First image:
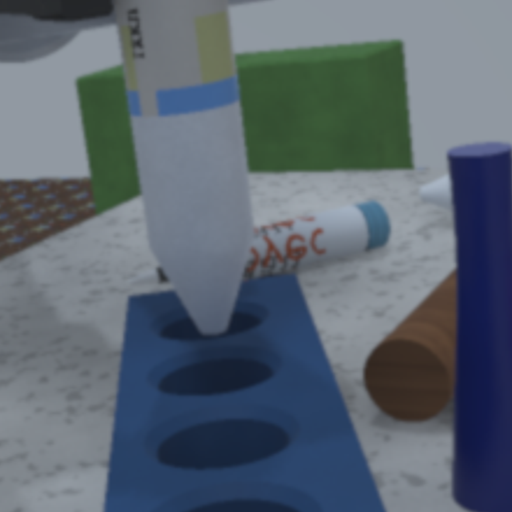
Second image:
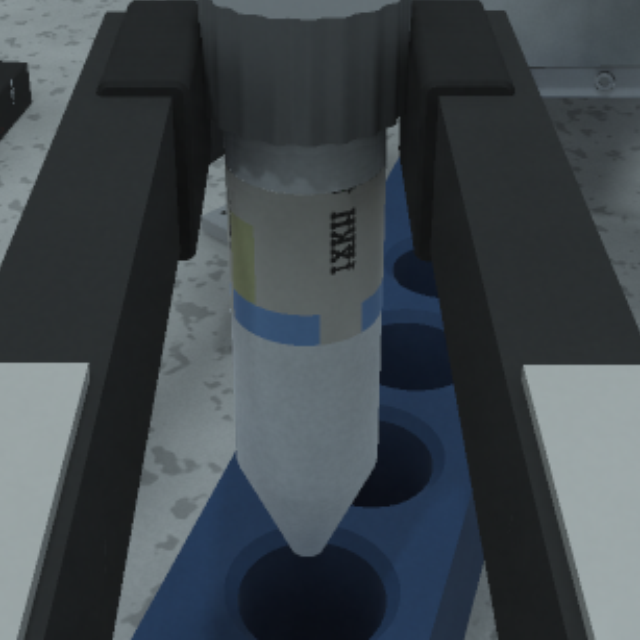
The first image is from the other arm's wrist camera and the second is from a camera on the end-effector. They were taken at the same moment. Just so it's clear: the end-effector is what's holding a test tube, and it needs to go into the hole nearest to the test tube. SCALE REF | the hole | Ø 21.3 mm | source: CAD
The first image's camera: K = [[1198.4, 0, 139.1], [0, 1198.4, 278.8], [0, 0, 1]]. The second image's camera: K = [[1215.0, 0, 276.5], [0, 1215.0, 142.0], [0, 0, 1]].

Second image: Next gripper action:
It's lined up and straight, so push it straight in.

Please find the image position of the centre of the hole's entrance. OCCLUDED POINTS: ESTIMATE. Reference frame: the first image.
(214, 369)

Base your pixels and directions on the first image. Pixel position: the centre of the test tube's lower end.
(213, 330)

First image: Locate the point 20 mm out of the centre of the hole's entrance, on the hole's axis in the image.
(200, 264)

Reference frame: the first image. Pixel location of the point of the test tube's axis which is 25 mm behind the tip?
(196, 195)

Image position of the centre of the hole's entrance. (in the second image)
(312, 587)

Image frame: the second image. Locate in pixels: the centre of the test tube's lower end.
(307, 544)

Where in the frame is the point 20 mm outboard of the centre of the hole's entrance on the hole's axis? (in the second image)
(312, 479)

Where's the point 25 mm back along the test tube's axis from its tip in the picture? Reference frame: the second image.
(306, 401)

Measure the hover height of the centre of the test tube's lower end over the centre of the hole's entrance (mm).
7.7

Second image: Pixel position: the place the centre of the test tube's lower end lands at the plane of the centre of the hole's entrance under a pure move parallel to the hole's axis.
(307, 584)

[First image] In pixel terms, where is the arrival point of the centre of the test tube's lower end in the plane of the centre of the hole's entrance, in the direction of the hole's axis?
(219, 369)
